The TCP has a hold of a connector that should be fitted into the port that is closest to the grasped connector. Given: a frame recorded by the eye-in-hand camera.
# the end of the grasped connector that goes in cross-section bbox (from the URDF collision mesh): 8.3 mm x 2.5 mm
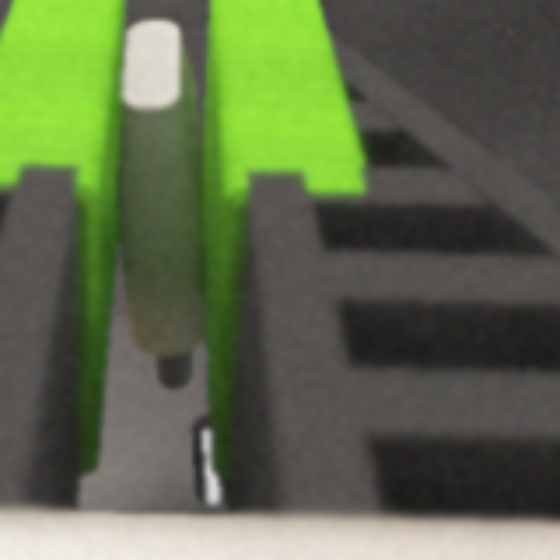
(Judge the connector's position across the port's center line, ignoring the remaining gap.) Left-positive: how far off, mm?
3 mm

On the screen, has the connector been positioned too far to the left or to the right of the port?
It has been positioned too far to the left.

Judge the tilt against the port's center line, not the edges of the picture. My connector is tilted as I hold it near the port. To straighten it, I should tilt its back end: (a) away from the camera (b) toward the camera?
a

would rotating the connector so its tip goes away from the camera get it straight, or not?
no

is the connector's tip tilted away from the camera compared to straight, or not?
yes

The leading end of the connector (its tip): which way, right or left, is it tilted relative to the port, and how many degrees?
Right, 4°

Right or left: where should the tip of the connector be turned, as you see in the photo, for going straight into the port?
left
